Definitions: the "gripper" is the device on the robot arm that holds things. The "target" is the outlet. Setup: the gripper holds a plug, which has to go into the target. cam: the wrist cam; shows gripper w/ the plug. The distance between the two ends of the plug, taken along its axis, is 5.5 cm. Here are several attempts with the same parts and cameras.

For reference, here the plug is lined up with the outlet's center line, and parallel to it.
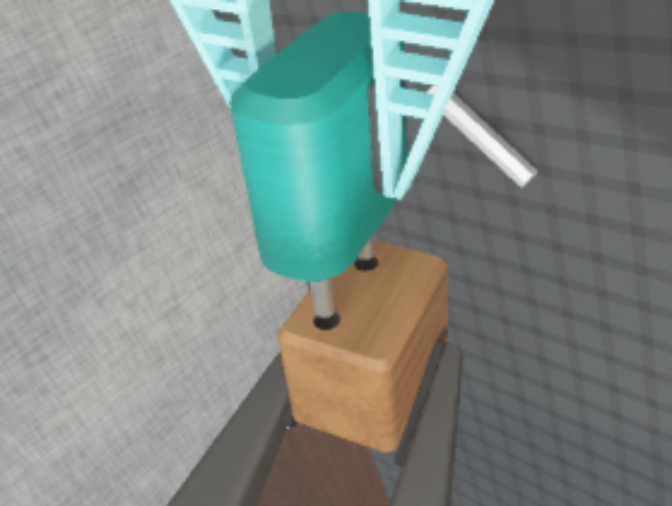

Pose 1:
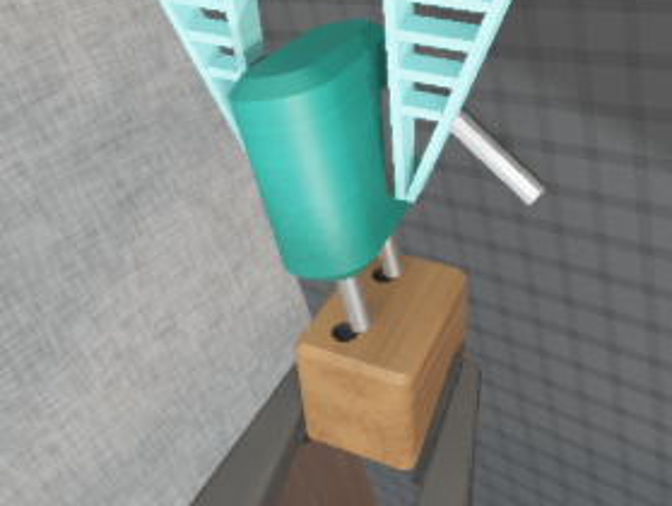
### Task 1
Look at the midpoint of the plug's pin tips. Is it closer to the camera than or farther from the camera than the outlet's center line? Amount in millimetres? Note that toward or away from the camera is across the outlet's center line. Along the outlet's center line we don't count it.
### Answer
2.5 mm closer
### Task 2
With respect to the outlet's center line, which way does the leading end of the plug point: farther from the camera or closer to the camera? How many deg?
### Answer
10.5° closer

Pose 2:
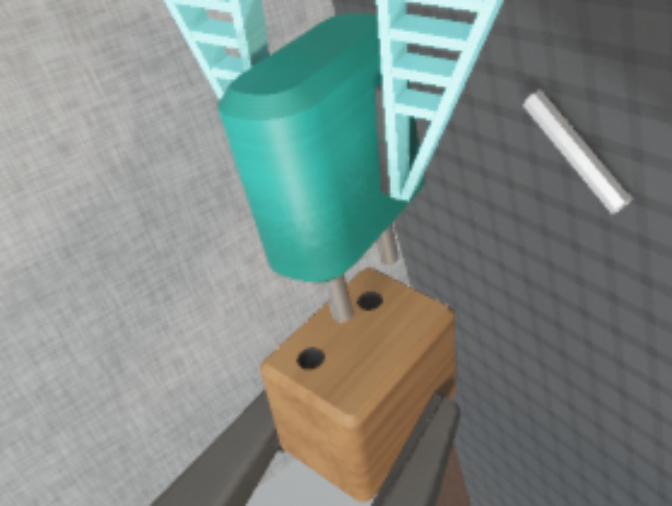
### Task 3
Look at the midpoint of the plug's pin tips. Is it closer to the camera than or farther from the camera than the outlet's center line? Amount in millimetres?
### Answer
6.5 mm farther
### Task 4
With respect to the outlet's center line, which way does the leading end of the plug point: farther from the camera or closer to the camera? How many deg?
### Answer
5.6° closer

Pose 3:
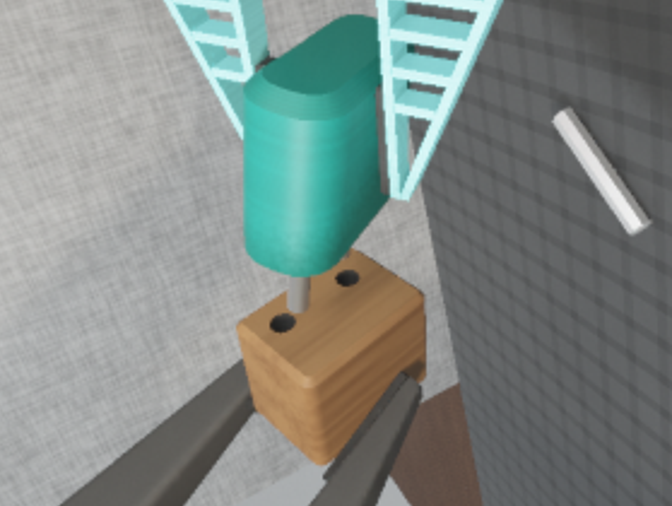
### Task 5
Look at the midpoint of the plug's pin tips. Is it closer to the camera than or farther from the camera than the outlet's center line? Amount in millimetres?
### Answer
1.5 mm closer

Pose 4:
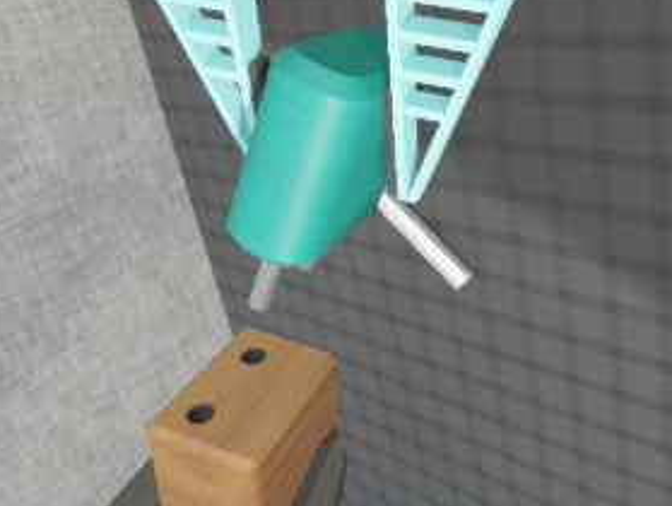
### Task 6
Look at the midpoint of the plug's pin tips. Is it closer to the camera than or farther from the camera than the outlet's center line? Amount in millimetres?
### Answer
4.6 mm farther

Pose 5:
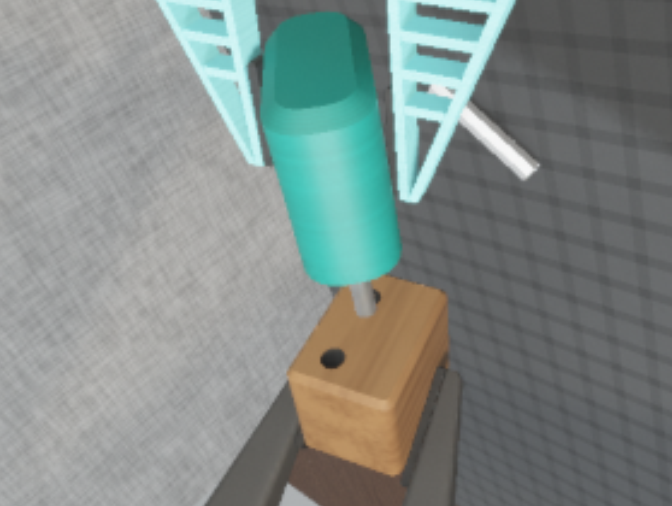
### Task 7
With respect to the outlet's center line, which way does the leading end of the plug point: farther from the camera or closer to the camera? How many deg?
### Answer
2.2° closer

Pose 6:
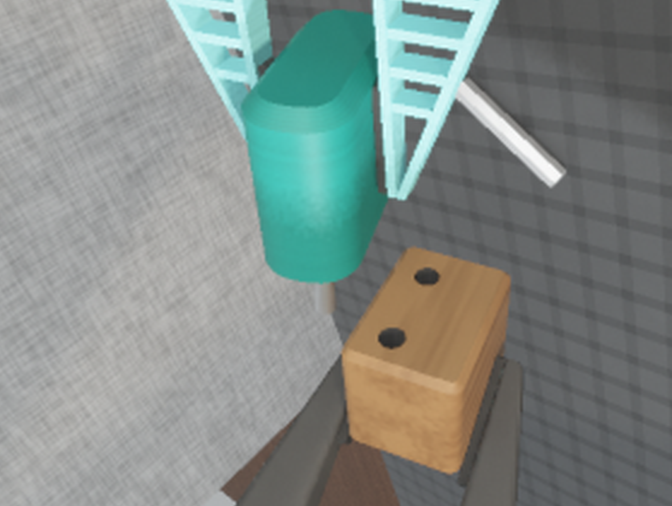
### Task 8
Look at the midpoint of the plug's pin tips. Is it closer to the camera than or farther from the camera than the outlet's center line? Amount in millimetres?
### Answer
9.4 mm farther
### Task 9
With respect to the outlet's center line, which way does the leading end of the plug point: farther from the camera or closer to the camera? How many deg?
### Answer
1.8° farther
